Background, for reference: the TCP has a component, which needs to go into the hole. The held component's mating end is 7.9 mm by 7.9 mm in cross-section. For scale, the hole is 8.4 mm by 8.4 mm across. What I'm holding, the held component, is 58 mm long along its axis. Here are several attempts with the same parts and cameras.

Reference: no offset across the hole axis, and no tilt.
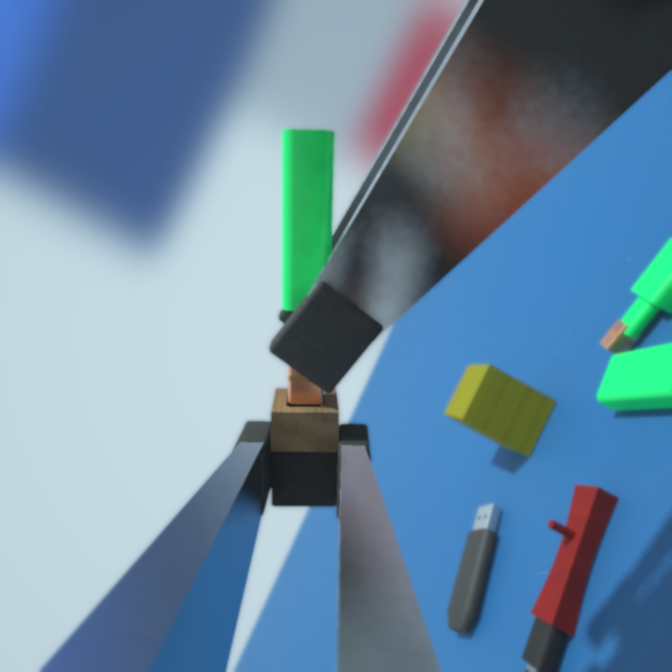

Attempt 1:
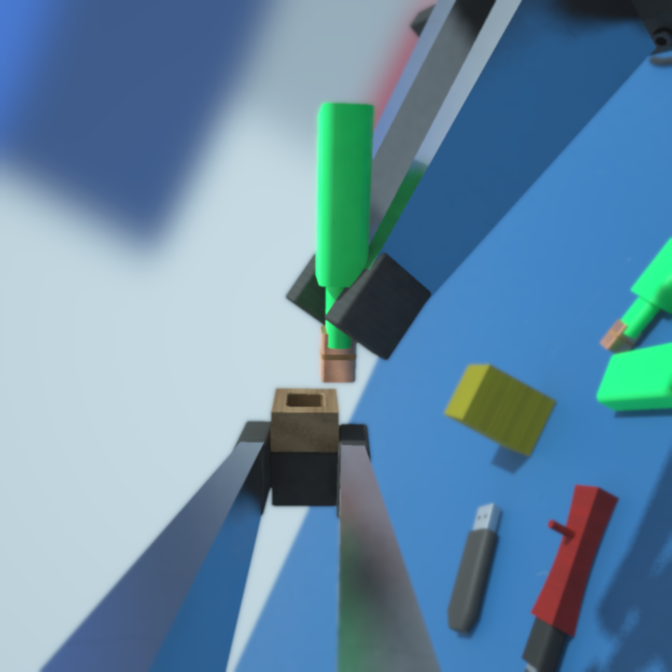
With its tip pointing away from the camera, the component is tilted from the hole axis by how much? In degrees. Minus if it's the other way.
0
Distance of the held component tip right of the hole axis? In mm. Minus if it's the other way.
7.2
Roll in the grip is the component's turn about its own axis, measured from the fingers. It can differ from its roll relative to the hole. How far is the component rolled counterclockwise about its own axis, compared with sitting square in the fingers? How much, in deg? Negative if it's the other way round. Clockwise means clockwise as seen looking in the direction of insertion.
-21
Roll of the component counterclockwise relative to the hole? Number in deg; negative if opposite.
2
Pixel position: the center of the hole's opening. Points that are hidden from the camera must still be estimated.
(305, 399)

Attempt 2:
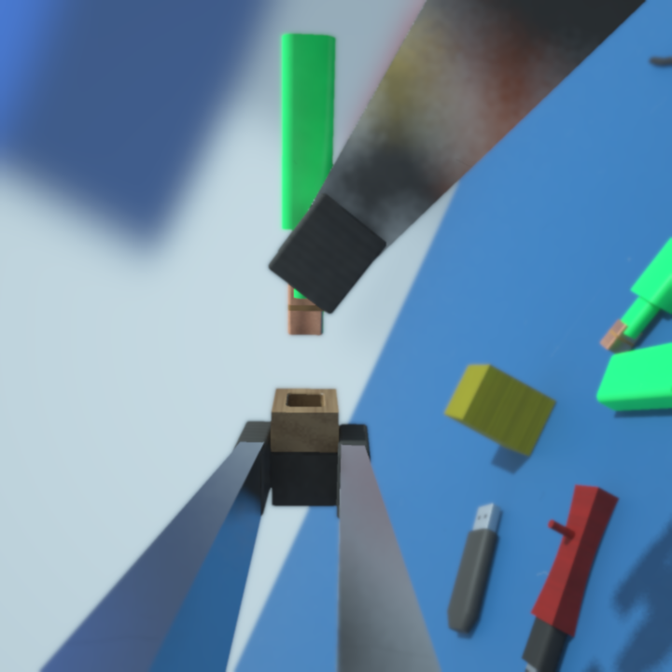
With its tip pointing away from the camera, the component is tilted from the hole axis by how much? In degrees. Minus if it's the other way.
0
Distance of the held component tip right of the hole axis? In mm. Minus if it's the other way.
-0.2
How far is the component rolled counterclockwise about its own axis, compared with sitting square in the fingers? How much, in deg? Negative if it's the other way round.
0
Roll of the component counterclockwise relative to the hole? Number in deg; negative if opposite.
0
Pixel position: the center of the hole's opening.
(305, 399)

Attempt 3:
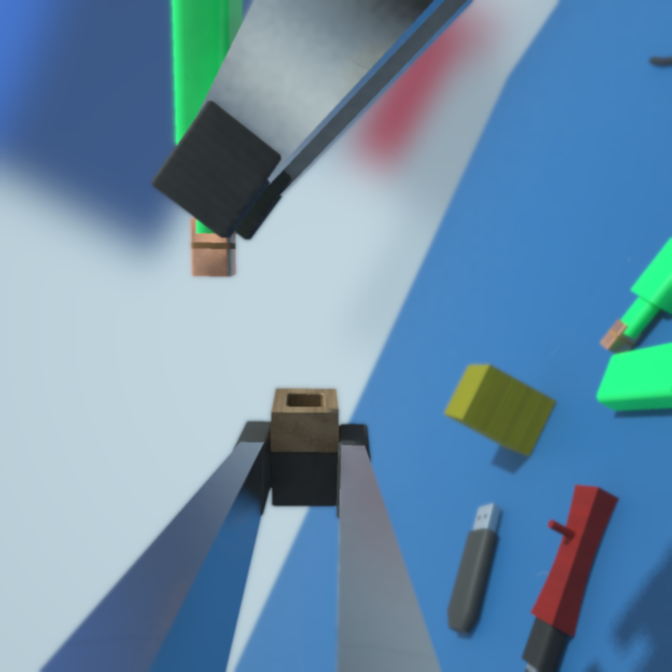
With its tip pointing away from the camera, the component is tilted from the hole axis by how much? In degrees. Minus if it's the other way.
-6
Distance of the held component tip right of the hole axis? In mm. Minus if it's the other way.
-19.5
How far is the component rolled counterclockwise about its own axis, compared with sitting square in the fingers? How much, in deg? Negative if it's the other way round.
0
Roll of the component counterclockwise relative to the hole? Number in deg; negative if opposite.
-1
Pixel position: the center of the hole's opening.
(305, 399)

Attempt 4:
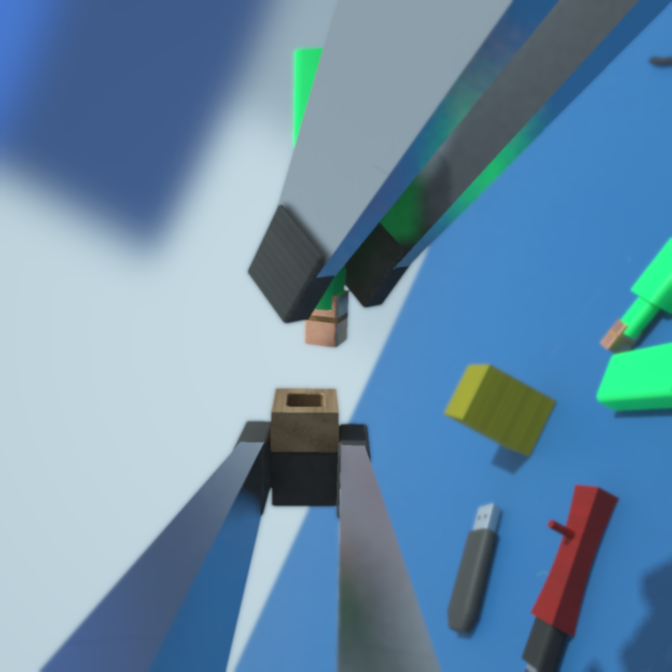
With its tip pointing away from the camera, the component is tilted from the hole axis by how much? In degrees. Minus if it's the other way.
0
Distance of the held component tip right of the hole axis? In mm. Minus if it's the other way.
4.5
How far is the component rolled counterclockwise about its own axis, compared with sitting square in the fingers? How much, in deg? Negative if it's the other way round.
25
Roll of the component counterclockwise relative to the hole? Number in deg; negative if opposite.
-22
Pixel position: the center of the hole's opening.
(305, 399)

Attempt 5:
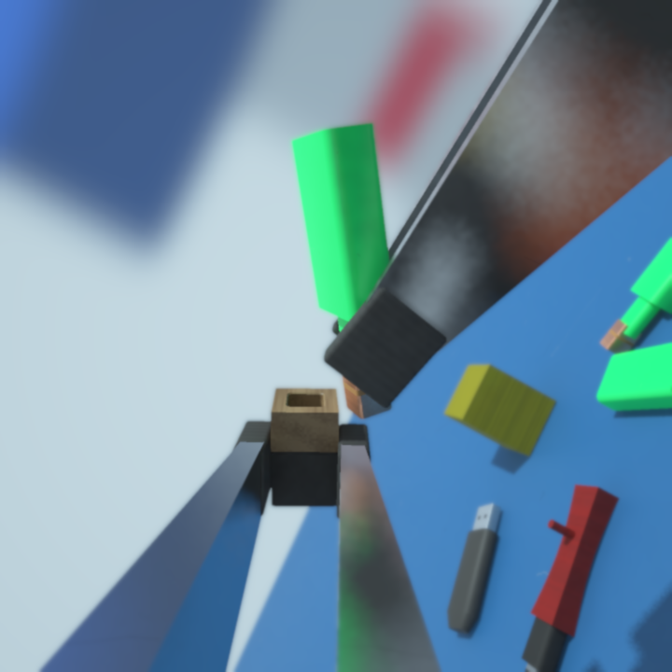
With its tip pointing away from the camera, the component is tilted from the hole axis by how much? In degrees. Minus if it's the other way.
3
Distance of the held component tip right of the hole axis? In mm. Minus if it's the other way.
14.5
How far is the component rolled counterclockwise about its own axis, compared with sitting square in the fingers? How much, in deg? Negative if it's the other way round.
27
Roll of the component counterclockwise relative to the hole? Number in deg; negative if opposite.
22
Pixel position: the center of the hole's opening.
(305, 399)

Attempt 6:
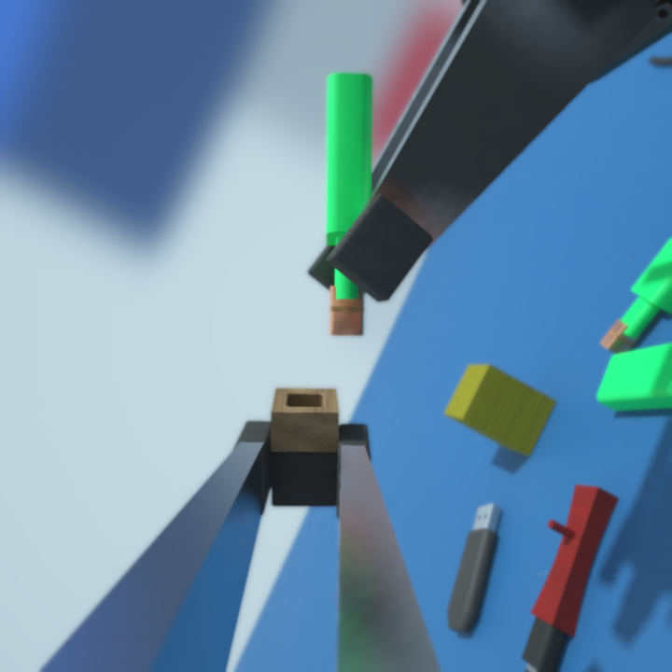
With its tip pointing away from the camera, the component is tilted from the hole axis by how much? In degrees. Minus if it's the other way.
-14
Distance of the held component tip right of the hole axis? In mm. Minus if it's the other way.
9.3
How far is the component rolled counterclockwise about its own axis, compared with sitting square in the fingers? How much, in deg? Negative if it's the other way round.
-11
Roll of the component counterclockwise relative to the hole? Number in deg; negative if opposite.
-1
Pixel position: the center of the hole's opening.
(305, 399)

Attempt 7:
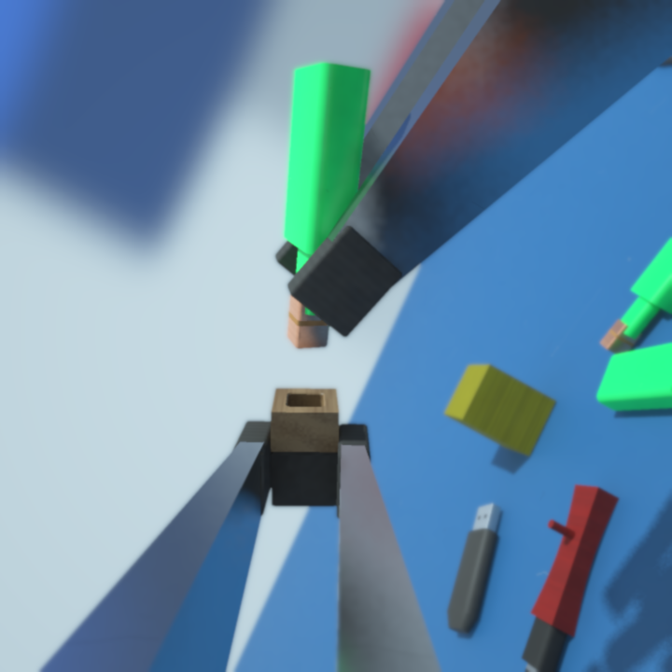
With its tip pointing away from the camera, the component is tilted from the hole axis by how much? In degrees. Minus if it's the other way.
6
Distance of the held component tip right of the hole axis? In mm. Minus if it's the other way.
0.1
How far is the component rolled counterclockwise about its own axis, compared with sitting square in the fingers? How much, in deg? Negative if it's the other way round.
10
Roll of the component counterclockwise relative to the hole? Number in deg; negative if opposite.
20
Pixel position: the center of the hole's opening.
(305, 399)
